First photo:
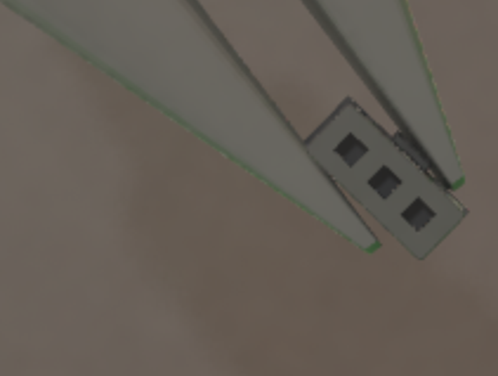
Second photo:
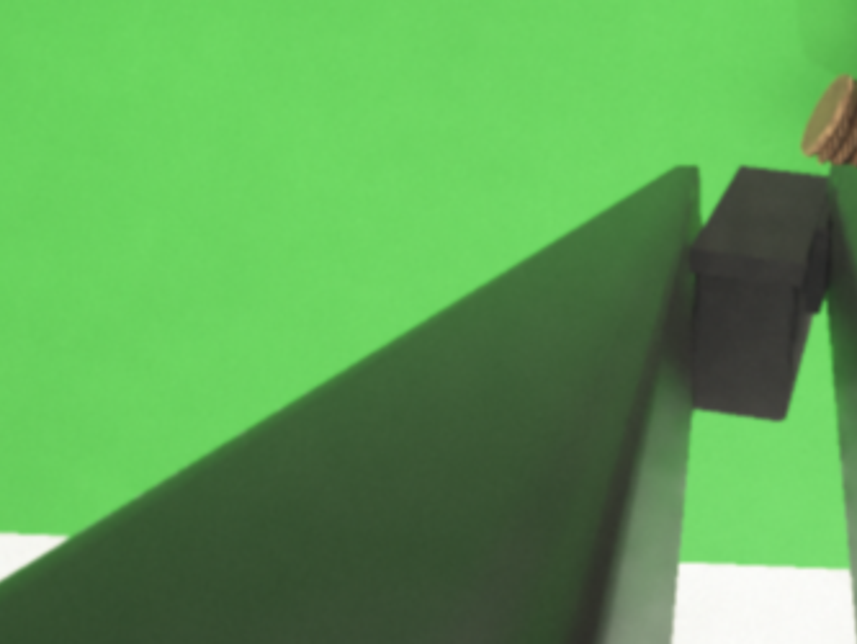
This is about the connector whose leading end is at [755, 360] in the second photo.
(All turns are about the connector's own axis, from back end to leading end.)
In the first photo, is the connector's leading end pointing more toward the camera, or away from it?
toward

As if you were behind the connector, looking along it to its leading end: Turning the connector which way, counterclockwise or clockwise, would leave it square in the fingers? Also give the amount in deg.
counterclockwise, 9°

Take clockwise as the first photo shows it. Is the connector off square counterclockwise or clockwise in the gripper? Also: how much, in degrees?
counterclockwise, 9°

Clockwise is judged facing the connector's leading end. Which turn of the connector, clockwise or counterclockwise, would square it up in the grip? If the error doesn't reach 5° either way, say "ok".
clockwise

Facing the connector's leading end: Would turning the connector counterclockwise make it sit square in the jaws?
no
